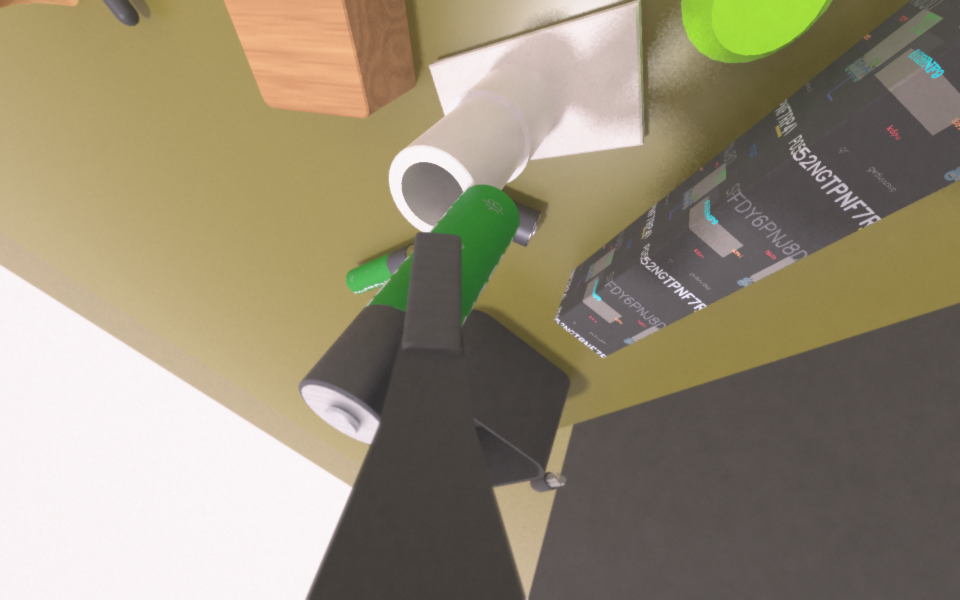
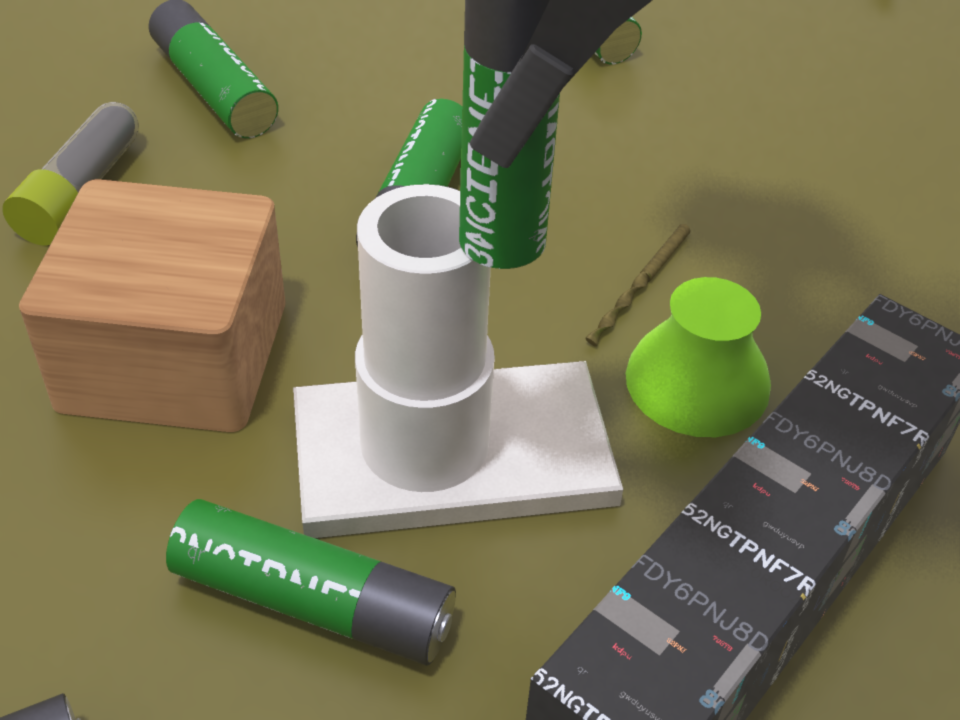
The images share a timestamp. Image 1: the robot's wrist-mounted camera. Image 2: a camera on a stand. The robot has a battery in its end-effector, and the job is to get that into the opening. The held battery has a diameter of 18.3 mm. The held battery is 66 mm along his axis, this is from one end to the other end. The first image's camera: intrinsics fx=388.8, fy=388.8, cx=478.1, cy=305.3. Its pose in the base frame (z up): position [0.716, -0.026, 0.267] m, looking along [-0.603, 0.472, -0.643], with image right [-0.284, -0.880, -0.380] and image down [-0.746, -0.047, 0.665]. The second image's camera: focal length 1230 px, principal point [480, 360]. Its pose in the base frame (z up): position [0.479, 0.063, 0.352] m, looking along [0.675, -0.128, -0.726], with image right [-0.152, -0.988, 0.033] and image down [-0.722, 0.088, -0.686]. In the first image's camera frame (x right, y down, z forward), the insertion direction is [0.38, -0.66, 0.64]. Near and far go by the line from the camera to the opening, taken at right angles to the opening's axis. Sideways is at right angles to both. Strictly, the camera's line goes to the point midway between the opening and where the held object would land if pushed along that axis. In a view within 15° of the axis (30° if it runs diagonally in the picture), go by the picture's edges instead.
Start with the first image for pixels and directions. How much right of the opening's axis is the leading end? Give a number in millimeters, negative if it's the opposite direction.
14.8
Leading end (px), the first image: [488, 215]
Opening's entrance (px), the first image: [433, 197]
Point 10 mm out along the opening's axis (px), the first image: [415, 215]
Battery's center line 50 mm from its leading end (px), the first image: [392, 350]
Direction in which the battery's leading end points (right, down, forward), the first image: [0.38, -0.66, 0.64]
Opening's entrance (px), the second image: [425, 226]
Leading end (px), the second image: [502, 240]
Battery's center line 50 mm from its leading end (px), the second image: [515, 30]
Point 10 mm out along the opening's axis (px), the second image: [425, 188]
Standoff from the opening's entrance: 0.2 mm
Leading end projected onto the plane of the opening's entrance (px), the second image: [502, 241]
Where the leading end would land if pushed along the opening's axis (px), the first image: [488, 214]
